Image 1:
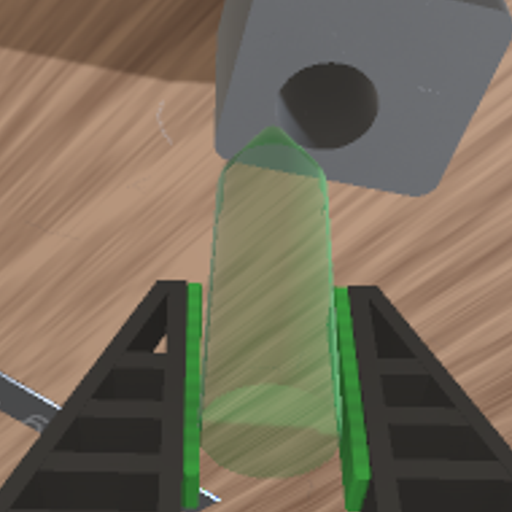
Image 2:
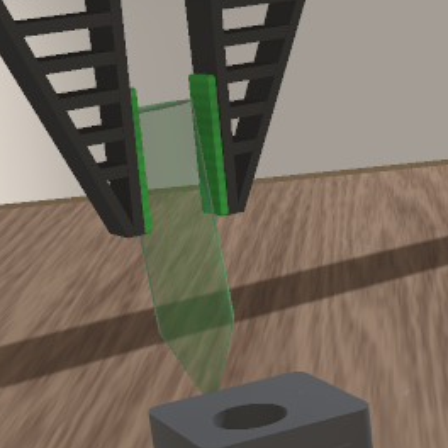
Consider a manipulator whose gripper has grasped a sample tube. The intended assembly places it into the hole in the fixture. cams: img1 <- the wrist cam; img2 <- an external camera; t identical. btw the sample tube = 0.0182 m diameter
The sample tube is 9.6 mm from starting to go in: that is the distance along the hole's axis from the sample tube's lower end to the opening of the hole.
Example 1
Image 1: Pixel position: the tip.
(272, 136)
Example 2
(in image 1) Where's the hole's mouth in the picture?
(326, 107)
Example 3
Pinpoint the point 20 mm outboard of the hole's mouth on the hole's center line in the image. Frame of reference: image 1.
(334, 176)
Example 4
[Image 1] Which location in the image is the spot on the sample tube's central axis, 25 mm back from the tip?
(271, 223)
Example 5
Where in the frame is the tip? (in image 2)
(210, 390)
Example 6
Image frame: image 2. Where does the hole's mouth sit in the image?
(249, 416)
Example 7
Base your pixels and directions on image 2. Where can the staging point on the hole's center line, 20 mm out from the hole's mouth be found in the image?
(239, 338)
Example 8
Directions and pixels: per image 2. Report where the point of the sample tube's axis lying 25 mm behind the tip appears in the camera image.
(189, 290)
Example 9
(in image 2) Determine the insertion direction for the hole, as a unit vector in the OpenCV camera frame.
[0.11, 0.95, 0.30]
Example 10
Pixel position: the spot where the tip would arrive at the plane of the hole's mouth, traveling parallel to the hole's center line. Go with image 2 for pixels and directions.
(215, 427)
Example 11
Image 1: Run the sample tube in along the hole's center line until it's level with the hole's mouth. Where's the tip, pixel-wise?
(271, 105)
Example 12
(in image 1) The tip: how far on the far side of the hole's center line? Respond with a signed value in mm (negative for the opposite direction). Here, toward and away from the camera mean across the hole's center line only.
-2
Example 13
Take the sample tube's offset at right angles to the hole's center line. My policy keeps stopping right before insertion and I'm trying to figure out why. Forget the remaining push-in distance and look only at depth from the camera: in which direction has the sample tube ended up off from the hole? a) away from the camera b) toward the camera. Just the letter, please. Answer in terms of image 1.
b
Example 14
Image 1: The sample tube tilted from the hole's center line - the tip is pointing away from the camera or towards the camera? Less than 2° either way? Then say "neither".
Away
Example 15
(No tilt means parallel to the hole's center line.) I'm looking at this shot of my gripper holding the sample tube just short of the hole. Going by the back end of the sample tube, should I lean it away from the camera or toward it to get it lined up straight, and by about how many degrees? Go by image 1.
Away from the camera, 4°
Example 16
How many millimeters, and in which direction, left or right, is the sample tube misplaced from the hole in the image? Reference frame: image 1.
10 mm, left
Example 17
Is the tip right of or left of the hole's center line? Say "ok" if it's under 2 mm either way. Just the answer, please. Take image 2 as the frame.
Left
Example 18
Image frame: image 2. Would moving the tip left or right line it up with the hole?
Right
